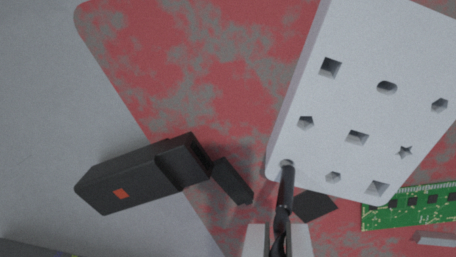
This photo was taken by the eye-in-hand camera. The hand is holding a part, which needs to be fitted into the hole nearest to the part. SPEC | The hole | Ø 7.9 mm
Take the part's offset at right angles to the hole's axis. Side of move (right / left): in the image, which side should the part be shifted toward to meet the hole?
Left
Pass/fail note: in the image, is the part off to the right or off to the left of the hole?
Off to the right
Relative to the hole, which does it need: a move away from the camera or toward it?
toward
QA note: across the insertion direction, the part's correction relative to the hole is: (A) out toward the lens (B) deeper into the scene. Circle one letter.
A
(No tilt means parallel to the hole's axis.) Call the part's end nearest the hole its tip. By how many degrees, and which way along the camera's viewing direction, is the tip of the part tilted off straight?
5.0° away from the camera
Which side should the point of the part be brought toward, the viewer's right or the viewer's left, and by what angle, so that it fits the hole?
The viewer's left, 5.7°
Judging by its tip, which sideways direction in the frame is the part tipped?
Right
